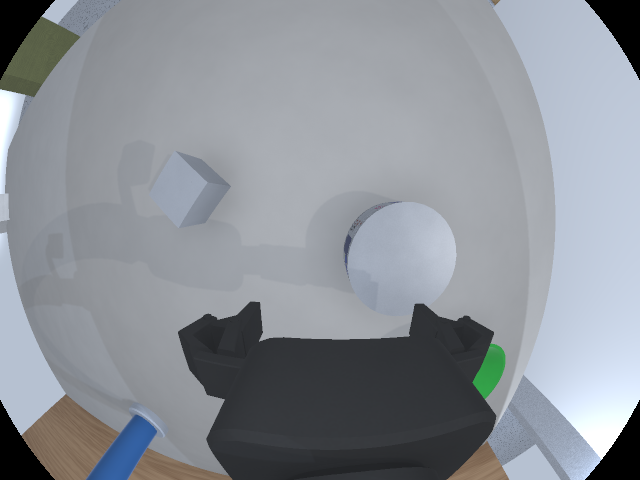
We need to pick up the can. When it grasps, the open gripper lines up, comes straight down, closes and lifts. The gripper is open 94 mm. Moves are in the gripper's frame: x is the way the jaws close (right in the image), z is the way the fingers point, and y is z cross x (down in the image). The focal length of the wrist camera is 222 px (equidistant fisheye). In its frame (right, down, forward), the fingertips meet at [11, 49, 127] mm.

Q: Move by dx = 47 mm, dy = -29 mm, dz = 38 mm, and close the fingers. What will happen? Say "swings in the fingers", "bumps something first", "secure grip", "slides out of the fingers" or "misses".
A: secure grip
